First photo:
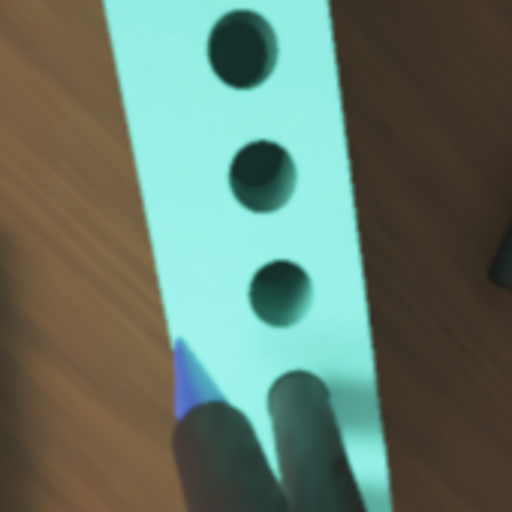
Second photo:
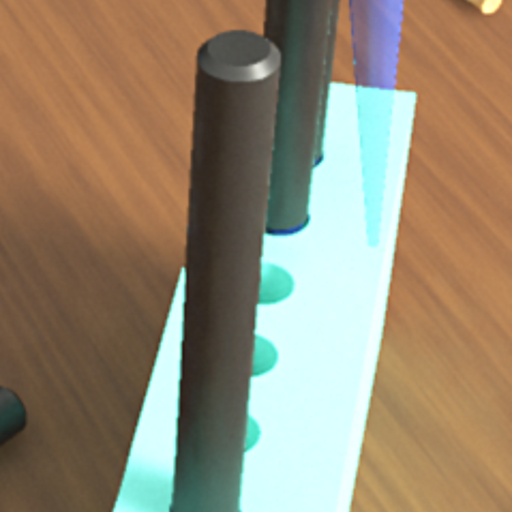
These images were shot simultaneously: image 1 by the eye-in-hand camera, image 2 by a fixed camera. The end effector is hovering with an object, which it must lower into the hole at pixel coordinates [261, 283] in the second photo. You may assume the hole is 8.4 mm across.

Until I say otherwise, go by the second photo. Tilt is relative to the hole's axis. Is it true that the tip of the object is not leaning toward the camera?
No
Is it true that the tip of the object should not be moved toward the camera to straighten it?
Yes
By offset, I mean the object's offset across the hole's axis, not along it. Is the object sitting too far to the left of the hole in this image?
No
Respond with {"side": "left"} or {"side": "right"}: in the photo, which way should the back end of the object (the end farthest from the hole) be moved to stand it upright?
{"side": "right"}
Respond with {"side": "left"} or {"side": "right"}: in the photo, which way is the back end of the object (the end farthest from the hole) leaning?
{"side": "left"}
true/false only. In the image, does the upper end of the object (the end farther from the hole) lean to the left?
true
